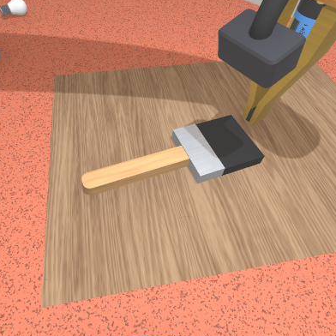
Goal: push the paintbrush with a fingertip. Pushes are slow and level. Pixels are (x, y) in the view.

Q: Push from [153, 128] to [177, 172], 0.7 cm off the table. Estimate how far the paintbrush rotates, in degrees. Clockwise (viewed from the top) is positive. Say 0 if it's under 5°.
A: -25
